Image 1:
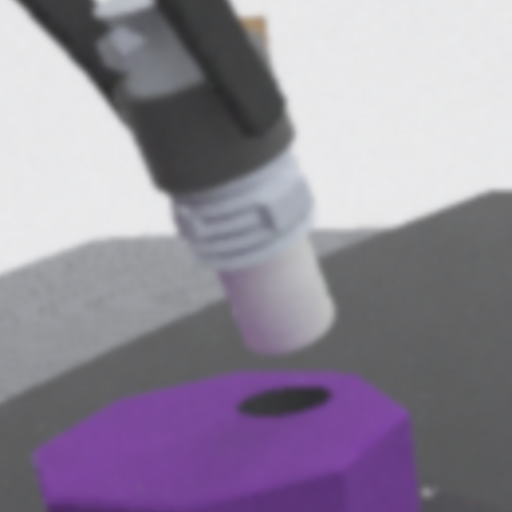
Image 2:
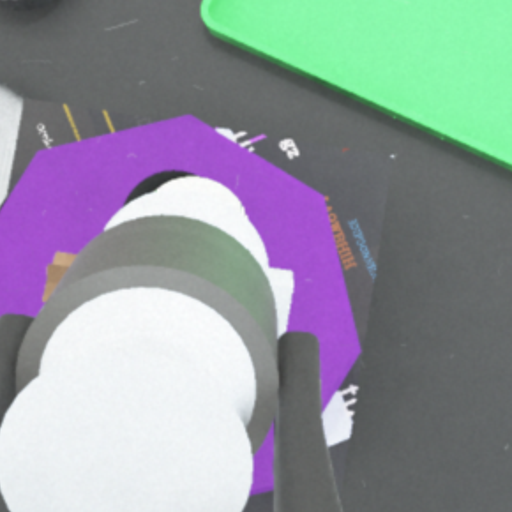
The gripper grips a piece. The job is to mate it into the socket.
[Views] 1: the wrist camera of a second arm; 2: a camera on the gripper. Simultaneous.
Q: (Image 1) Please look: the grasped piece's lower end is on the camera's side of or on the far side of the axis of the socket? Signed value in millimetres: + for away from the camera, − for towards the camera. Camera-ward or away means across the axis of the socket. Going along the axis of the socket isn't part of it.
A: -7.1
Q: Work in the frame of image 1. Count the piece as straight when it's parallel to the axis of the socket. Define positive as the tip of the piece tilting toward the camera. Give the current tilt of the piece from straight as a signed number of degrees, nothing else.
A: -16.9
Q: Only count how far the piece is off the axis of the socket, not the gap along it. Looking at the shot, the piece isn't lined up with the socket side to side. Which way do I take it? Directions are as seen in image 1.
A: Left
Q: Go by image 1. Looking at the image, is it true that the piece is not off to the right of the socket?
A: No
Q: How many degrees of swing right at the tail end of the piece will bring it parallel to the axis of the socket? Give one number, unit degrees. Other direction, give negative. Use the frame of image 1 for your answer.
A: 11.6
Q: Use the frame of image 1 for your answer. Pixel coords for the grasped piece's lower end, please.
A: (290, 327)
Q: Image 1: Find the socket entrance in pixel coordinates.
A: (284, 400)
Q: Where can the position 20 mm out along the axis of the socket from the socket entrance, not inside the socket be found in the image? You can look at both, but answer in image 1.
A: (273, 323)
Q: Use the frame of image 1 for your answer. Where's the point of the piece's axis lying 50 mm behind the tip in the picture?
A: (219, 144)
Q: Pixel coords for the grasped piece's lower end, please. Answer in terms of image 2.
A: (194, 228)
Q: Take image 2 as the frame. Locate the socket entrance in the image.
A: (173, 223)
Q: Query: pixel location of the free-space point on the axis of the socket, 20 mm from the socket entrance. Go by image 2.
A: (156, 217)
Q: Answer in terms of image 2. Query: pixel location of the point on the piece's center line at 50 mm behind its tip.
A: (165, 326)
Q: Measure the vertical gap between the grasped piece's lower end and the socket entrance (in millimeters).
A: 20.2 mm
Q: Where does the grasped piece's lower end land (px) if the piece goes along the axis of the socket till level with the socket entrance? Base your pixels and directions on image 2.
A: (207, 234)
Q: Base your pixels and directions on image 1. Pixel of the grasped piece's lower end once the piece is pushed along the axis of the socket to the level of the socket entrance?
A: (301, 407)
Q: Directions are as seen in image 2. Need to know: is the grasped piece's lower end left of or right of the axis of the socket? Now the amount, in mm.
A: right, 7.7 mm
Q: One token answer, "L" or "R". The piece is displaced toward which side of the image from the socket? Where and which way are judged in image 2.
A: R
